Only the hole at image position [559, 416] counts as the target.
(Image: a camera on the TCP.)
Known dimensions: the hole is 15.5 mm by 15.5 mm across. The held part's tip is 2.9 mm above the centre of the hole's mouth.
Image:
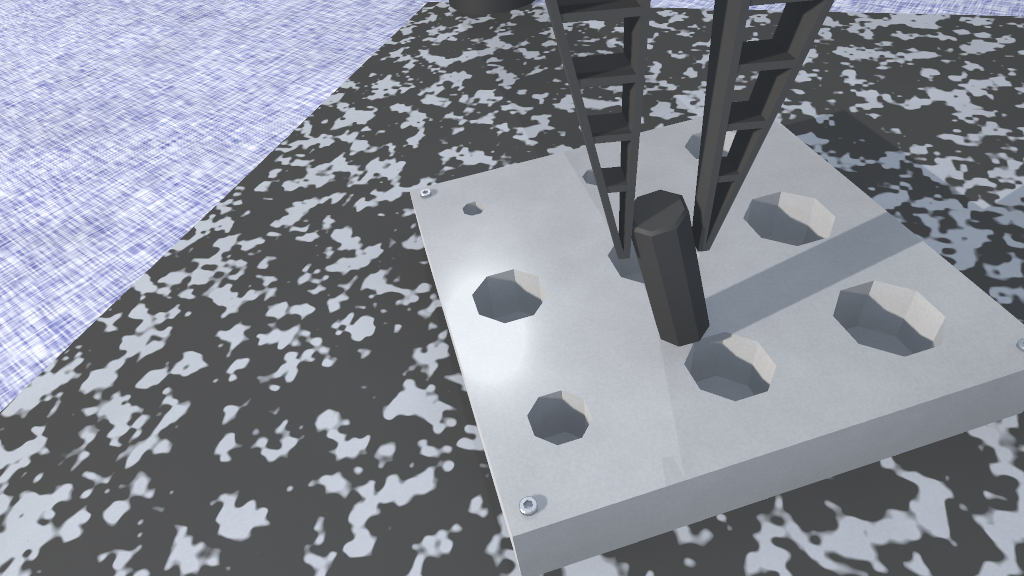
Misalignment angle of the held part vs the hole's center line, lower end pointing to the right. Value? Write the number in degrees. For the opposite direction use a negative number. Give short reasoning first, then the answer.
Lower end at (682, 326)
30 mm back along its center line: (666, 255)
If it were straight, that would be at (691, 243)
The difference has a component of 25.8 px to the left
At about 4.22 px/mm, that's 25.8 / 4.22 = 6.1 mm
Its upper end leans asin(6.1 / 30) = 12° that way, so its lower end points to the right
Answer: 12

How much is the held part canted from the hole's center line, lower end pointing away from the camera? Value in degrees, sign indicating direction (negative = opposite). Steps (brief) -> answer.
If it were straight, the held part would be seen about 43° from end-on
It's seen about 35° from end-on
Its upper end leans 43 - 35 = 8° nearer to the camera, so its lower end points further from the camera
Answer: 8

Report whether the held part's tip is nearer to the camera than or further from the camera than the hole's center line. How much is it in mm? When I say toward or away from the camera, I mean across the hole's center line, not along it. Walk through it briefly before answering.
Lower end at (682, 326), hole at (559, 416)
Gap along the axis ≈ 2.9 mm
Pushed straight in, it lands at (681, 333)
Its miss has a component of 88.0 px further from the camera
Scale that way ≈ 2.95 px/mm
Offset = 88.0 / 2.95 = 29.8 mm
Answer: Further, 29.8 mm

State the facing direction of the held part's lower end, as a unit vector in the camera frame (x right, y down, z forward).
[0.32, 0.61, 0.72]

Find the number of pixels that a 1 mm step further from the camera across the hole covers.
3.3

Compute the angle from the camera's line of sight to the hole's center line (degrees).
35°
